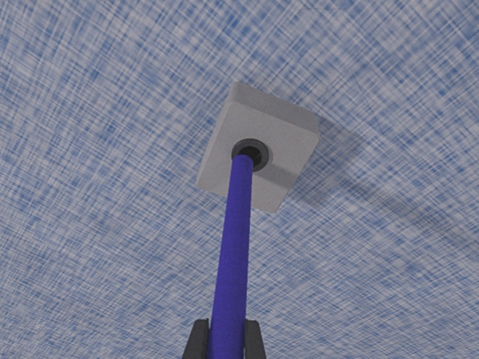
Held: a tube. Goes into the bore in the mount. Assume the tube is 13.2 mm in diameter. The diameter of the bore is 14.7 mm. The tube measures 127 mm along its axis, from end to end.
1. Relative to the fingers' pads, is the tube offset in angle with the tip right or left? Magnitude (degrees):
right, 2°

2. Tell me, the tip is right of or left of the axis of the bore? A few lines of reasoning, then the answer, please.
Tip at [242, 163], bore at [250, 157]
Gap along the axis ≈ 2.1 mm
Pushed straight in, it lands at [242, 161]
Its miss has a component of 7.0 px left
Scale that way ≈ 1.6 px/mm
Offset = 7.0 / 1.6 = 4.4 mm
=> left

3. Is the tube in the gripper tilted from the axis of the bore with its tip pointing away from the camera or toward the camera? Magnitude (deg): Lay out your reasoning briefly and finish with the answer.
If it were straight, the tube would be seen about 33° from end-on
It's seen about 34° from end-on
Its back end leans 34 - 33 = 1° away from the camera, so its tip points toward the camera
=> toward, 1°

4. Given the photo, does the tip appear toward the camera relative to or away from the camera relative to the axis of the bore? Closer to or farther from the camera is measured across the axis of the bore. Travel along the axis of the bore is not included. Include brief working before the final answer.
Tip at [242, 163], bore at [250, 157]
Gap along the axis ≈ 2.1 mm
Pushed straight in, it lands at [242, 161]
Its miss has a component of 5.4 px away from the camera
Scale that way ≈ 1.35 px/mm
Offset = 5.4 / 1.35 = 4.0 mm
=> away
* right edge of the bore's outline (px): [261, 158]
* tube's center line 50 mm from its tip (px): [237, 217]
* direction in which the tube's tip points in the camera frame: [0.06, -0.59, 0.81]
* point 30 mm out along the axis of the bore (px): [247, 185]
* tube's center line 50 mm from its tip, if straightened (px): [236, 217]
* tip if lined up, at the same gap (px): [249, 158]
